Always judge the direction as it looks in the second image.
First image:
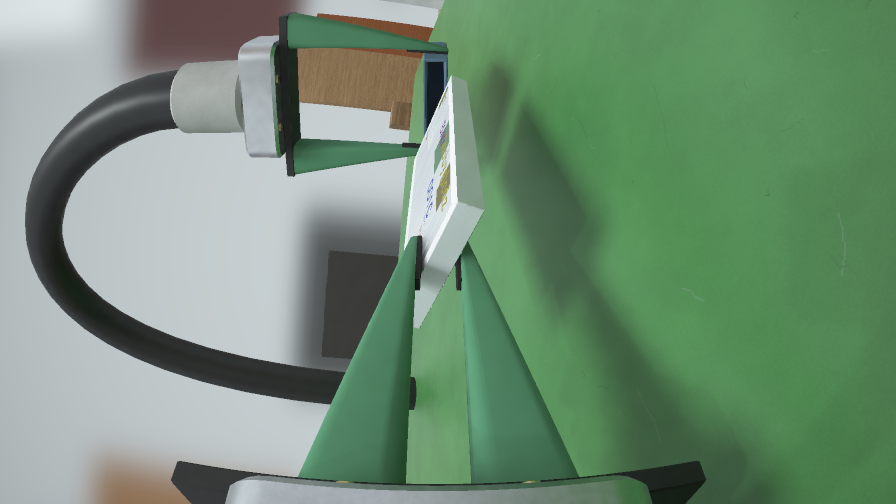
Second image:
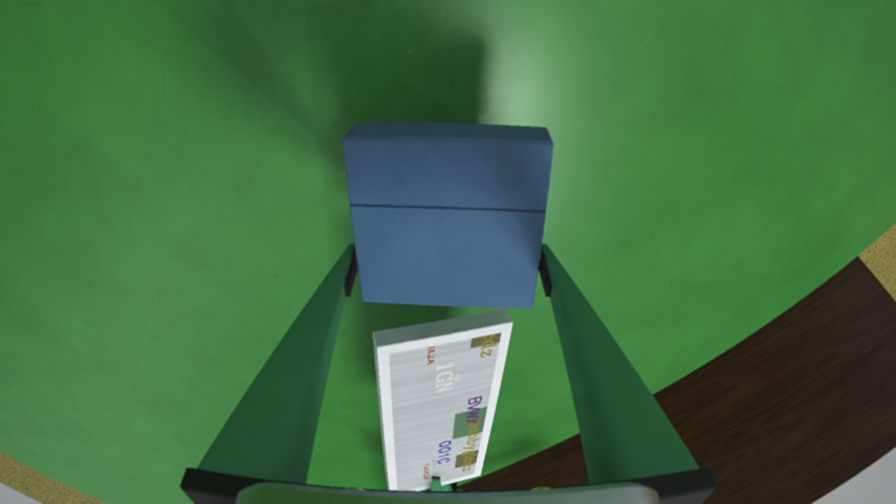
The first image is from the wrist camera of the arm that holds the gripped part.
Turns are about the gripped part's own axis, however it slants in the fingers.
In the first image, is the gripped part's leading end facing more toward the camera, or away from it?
Away
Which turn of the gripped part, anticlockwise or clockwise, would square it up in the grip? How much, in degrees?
21.8 degrees clockwise
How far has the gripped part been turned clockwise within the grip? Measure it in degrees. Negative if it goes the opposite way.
-21.8
